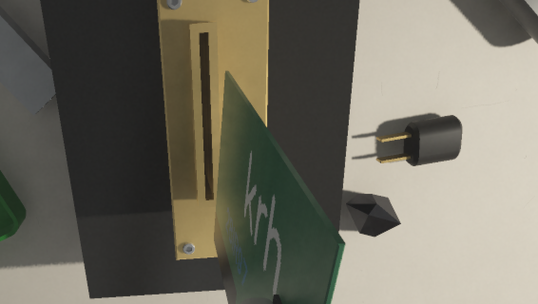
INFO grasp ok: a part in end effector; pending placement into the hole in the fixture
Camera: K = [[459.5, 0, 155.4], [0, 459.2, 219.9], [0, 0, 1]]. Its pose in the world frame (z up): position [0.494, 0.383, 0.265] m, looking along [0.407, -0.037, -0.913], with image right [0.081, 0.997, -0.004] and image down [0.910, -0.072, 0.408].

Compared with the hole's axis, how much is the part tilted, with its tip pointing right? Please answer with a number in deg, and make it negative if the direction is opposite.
-1
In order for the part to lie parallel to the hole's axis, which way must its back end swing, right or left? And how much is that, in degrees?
Left, 1°
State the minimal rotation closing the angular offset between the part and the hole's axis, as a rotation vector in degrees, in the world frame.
[0, -6, 0]
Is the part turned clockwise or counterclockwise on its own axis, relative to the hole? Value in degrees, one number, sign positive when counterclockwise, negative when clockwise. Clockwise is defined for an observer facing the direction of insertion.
-4
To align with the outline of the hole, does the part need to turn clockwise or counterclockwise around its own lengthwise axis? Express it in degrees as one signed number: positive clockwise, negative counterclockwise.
-4
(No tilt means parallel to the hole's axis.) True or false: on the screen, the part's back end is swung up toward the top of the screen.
False
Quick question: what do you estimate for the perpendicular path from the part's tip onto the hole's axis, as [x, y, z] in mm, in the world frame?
[-7.8, -1.7, 0.0]
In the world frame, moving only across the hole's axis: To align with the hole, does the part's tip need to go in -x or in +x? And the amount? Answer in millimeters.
-x, 7.8 mm
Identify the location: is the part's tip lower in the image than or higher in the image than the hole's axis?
Lower
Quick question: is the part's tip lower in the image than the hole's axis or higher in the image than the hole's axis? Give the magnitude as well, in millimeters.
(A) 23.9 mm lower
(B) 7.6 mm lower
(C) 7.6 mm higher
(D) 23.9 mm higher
B
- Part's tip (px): [220, 163]
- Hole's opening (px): [206, 122]
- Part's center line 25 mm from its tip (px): [233, 201]
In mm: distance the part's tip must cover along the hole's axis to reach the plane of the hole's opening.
Unclear from nearly end-on: probably 10 to 26 mm. A side view would help.
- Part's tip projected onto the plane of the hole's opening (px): [212, 144]
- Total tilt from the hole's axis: 6°
